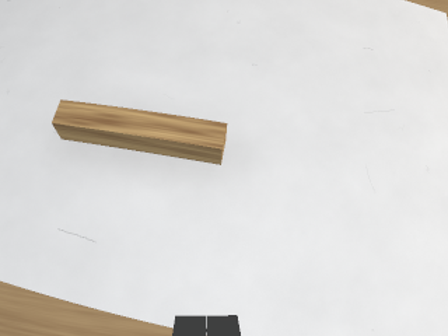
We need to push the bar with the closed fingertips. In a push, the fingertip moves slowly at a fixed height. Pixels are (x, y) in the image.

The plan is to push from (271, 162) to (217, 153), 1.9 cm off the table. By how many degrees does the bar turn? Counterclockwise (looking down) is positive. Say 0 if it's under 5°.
0
